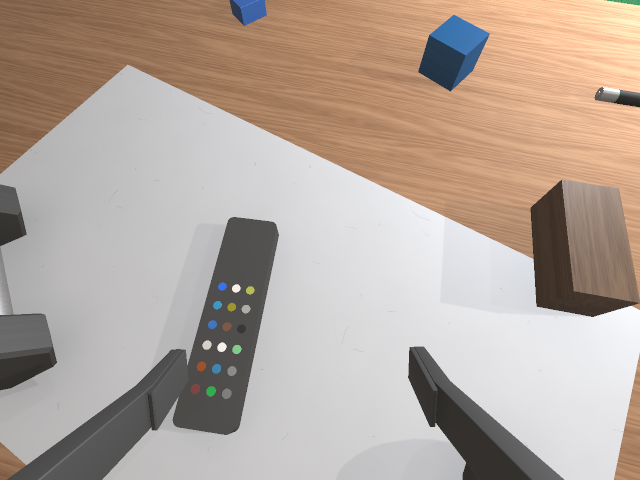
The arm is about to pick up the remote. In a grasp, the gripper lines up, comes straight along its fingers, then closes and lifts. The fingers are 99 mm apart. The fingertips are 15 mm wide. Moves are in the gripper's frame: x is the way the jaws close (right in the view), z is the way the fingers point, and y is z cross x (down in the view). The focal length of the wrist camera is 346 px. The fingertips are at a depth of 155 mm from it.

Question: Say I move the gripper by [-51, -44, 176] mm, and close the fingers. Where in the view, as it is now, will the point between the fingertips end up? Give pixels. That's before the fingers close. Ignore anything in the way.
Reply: [253, 218]

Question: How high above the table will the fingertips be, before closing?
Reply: 17 mm

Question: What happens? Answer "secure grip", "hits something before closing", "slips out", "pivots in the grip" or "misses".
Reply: secure grip

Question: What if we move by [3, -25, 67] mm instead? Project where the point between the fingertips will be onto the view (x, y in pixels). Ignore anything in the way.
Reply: [308, 269]

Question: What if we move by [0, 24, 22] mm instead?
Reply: [301, 382]

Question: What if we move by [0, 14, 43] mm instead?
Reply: [303, 345]

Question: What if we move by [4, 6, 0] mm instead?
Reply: [306, 376]

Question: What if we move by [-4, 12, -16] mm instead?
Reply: [287, 412]

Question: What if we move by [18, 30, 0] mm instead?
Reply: [338, 423]

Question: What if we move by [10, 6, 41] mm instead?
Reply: [320, 333]

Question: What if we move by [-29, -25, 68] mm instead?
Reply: [257, 269]
